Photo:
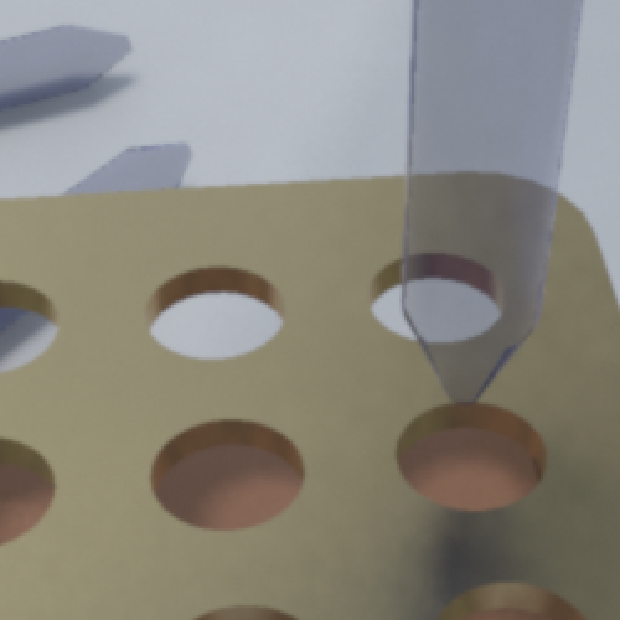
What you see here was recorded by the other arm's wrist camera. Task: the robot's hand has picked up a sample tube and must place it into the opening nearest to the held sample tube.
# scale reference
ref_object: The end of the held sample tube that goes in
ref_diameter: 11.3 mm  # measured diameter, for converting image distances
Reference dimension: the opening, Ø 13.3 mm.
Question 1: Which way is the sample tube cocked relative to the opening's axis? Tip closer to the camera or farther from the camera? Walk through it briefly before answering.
If it were straight, the sample tube would be seen about 47° from end-on
It's seen about 44° from end-on
Its rear end leans 47 - 44 = 3° closer to the camera, so its tip points farther from the camera
So: Farther
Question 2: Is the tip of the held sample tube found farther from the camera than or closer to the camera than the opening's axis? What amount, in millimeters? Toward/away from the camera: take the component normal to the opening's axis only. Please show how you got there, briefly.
Tip at x=463, y=393, opening at x=471, y=454
Gap along the axis ≈ 5.2 mm
Pushed straight in, it lands at x=460, y=436
Its miss has a component of 16.9 px farther from the camera
Scale that way ≈ 8.12 px/mm
Offset = 16.9 / 8.12 = 2.1 mm
So: Farther, 2.1 mm
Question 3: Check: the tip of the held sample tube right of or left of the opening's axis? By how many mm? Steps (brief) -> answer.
Tip at x=463, y=393, opening at x=471, y=454
Gap along the axis ≈ 5.2 mm
Pushed straight in, it lands at x=460, y=436
Its miss has a component of 12.5 px left
Scale that way ≈ 11.39 px/mm
Offset = 12.5 / 11.39 = 1.1 mm
So: Left, 1.1 mm
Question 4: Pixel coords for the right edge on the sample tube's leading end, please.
x=479, y=394
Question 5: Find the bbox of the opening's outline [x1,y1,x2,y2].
[395, 401, 546, 510]
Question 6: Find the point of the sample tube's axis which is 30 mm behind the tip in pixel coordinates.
x=489, y=90
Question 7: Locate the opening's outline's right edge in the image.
x=547, y=460
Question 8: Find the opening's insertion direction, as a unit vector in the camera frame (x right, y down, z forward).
[-0.02, 0.63, 0.78]
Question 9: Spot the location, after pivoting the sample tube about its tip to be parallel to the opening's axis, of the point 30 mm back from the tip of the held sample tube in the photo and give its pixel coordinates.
x=487, y=79
